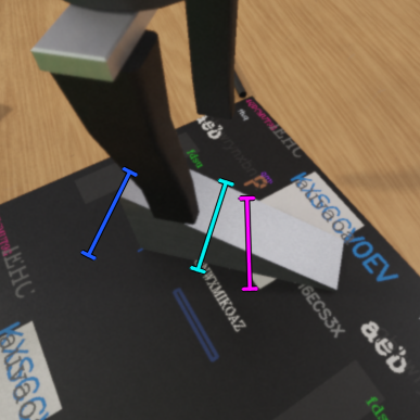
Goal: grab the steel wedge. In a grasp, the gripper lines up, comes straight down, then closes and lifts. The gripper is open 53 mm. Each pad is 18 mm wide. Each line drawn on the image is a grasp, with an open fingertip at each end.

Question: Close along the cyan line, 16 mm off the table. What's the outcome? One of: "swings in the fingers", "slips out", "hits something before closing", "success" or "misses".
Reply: success
